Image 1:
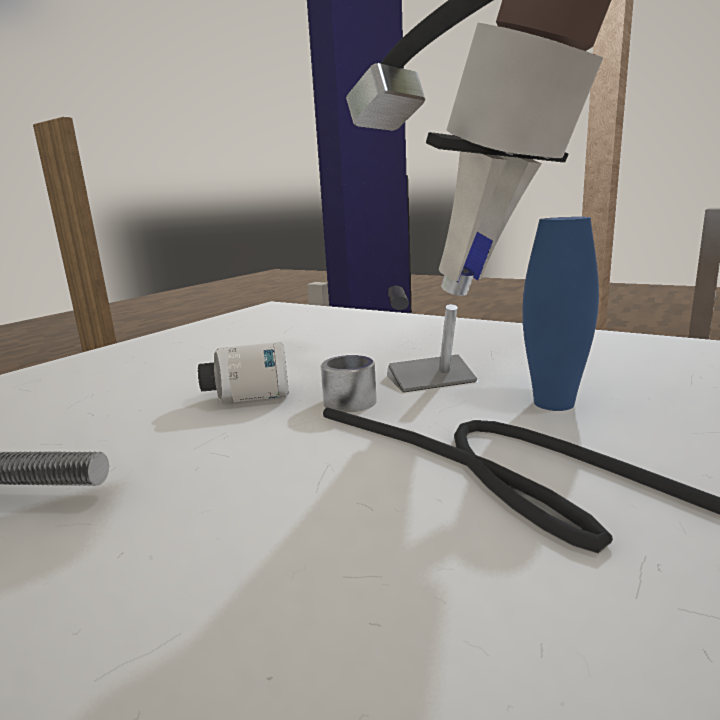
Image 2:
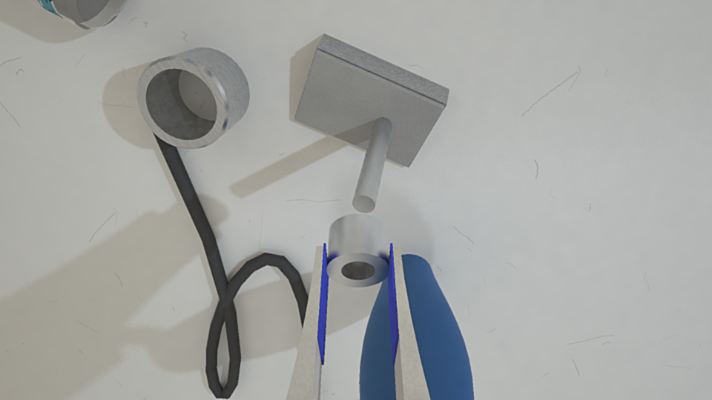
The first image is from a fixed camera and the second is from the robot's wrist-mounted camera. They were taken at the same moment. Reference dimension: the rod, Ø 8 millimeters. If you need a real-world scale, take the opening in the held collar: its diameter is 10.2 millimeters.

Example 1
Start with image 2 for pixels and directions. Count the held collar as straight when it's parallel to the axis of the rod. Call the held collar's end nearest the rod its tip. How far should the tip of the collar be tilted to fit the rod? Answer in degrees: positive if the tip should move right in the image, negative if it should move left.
+11°
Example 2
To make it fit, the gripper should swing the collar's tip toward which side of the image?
Right
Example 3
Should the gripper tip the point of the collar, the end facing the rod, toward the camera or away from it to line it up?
Away from it
